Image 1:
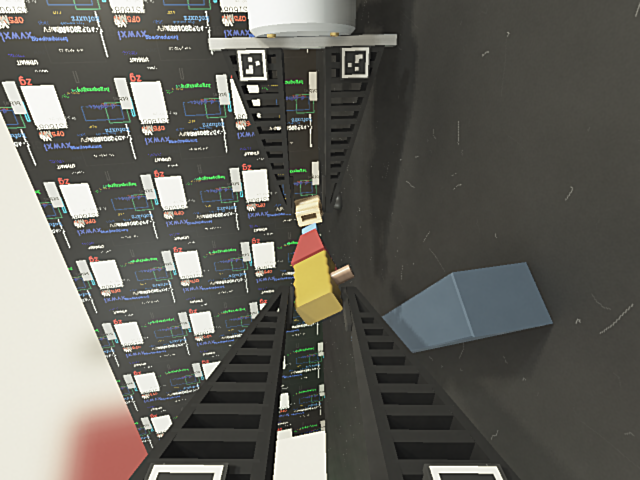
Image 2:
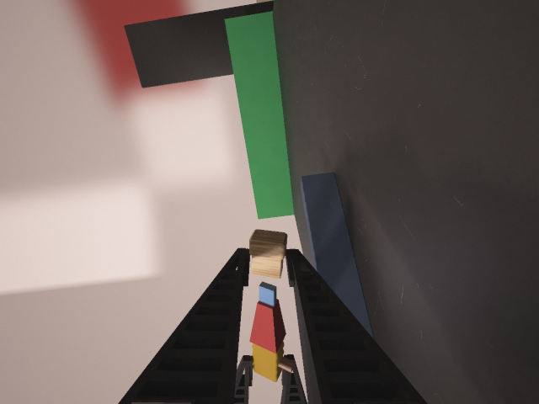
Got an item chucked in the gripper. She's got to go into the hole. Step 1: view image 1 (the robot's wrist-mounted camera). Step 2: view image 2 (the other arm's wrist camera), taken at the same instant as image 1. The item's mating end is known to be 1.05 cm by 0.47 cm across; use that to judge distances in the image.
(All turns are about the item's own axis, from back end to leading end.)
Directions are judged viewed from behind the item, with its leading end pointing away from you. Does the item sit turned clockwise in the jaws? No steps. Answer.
No
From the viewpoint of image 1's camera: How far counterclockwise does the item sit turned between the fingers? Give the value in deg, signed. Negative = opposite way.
30
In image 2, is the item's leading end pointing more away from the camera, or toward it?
Toward
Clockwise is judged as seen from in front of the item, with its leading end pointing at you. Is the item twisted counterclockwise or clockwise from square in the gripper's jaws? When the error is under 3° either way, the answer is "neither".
Clockwise
